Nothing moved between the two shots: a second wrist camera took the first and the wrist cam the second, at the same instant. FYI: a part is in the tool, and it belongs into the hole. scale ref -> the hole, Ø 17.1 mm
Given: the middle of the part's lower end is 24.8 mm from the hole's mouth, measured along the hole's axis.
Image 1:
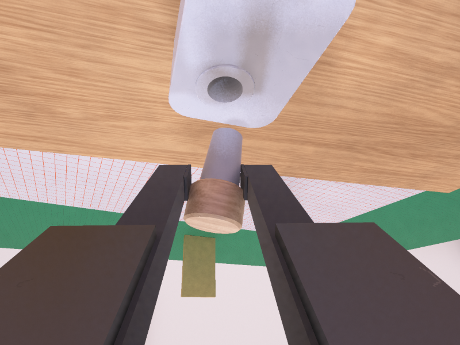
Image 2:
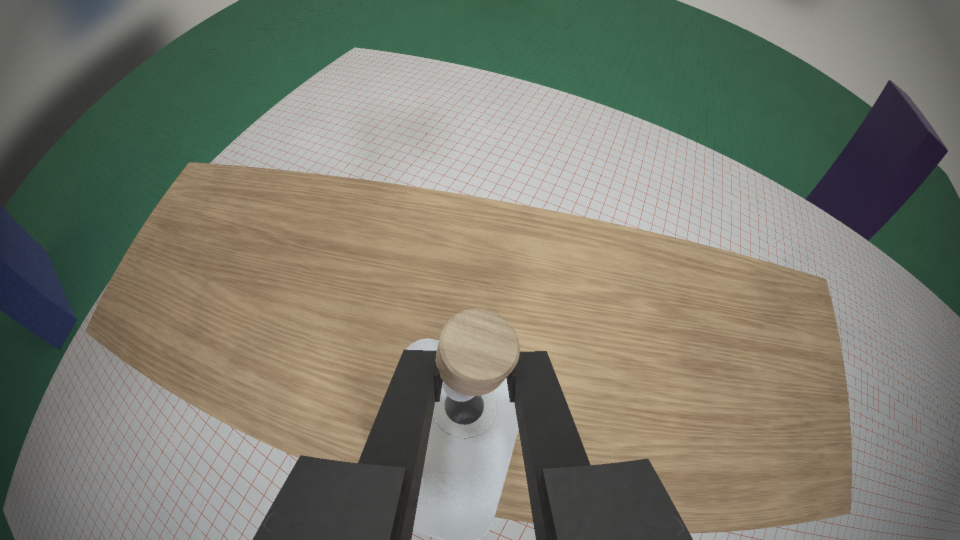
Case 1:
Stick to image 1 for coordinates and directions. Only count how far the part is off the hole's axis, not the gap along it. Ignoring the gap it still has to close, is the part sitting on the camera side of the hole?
No

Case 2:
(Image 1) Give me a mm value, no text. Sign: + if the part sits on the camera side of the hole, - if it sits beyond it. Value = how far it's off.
-3.3

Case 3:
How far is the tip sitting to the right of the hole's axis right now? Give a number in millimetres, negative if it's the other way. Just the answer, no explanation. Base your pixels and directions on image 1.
0.6

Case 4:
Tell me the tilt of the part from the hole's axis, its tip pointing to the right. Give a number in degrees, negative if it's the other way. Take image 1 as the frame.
10

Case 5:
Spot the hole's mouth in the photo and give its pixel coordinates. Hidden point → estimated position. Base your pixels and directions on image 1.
(225, 90)

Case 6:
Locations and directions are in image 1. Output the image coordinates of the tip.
(227, 136)

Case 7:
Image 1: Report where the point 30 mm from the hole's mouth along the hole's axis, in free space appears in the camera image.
(226, 142)

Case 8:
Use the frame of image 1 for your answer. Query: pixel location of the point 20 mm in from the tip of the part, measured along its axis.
(220, 176)

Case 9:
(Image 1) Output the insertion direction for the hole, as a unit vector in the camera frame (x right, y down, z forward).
[-0.02, -0.89, 0.46]

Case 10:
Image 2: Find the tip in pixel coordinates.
(460, 384)

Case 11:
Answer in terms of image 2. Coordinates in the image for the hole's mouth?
(464, 405)

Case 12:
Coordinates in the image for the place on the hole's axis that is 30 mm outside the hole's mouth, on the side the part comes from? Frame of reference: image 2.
(462, 389)

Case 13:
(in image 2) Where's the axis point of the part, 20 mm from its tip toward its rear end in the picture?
(469, 367)

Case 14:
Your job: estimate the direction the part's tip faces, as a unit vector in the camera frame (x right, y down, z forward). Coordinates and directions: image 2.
[-0.18, 0.54, 0.82]

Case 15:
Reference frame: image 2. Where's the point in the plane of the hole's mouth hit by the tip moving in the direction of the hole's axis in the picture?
(462, 398)

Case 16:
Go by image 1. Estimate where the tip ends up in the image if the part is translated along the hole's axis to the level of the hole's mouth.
(226, 95)
